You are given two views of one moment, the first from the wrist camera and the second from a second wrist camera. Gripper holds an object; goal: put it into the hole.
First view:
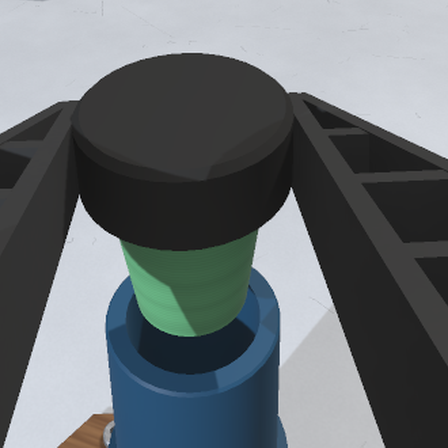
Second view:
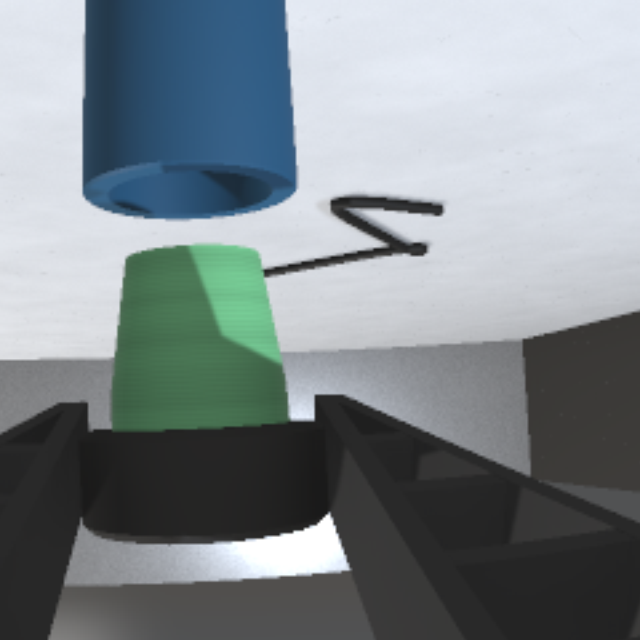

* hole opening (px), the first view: [193, 313]
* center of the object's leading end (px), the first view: [192, 289]
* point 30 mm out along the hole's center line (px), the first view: [187, 155]
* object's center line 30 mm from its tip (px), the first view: [183, 116]
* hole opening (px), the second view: [190, 195]
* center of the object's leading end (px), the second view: [192, 257]
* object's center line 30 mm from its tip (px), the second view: [205, 508]
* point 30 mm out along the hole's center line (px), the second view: [199, 434]
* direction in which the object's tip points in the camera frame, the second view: [-0.06, -0.98, 0.20]
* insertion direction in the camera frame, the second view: [-0.04, -0.98, 0.21]
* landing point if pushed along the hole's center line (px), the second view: [190, 187]
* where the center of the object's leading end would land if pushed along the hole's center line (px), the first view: [193, 332]
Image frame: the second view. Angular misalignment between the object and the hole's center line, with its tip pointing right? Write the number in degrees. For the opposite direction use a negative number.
-1
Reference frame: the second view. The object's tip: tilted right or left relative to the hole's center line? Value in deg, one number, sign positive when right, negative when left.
-1
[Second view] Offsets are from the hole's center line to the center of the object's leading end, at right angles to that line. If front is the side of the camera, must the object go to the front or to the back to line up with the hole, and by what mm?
To the back, 3.6 mm.
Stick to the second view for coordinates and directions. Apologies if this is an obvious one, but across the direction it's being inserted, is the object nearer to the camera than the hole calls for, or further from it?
nearer
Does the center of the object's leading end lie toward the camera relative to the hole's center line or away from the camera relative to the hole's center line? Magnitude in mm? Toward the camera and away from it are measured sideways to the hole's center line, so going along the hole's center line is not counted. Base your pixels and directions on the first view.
toward, 3.6 mm
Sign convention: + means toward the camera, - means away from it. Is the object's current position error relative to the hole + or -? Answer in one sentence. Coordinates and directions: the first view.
The error is +.
